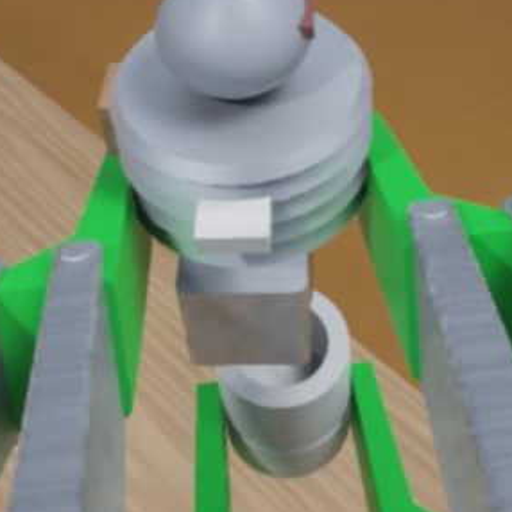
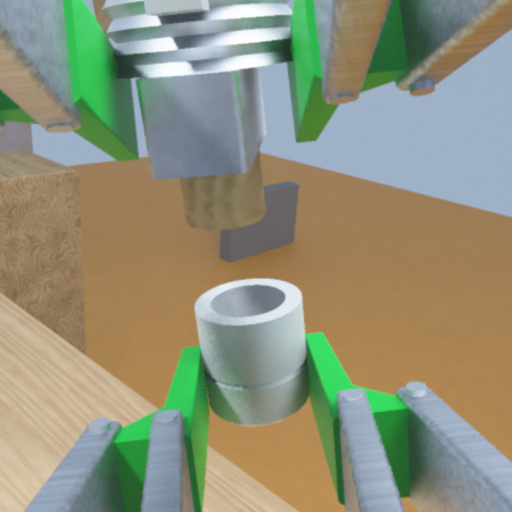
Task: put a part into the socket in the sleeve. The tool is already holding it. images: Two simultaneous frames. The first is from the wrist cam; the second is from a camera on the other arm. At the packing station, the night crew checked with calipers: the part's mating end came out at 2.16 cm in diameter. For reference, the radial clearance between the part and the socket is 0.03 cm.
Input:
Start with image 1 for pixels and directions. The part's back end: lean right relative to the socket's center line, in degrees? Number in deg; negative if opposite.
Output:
0

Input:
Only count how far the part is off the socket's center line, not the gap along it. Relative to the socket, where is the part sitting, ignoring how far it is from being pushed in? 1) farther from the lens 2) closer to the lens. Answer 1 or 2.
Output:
2

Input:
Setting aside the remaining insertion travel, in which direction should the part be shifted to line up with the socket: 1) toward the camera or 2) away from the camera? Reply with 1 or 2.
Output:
2

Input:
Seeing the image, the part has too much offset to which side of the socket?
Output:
The left

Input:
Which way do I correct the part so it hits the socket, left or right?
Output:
right

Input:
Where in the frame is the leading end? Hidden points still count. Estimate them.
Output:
[262, 292]

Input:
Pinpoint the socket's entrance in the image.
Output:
[281, 342]

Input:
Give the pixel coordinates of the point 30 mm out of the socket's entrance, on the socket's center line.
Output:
[273, 261]

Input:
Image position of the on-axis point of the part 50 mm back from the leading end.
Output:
[244, 122]

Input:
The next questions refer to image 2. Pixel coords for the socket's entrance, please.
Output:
[248, 300]

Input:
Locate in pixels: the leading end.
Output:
[226, 218]

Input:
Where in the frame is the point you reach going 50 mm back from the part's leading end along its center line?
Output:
[201, 20]

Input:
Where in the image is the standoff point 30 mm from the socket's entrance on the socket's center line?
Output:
[236, 201]

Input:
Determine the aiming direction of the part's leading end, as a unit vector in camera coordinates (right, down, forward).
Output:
[0.09, 0.94, 0.34]

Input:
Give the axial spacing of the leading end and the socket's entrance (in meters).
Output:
0.027 m

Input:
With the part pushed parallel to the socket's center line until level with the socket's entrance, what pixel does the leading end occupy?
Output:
[237, 308]

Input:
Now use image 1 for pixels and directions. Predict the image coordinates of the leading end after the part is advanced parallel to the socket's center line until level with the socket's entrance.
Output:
[270, 363]
